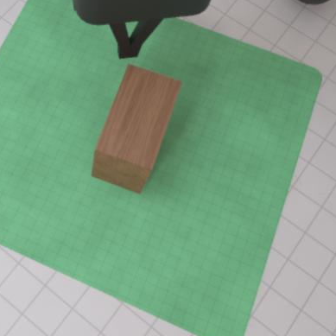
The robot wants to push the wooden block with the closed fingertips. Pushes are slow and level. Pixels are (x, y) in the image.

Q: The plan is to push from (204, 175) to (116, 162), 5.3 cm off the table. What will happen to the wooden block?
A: It slides, and turns clockwise by about 35° (seen from above).
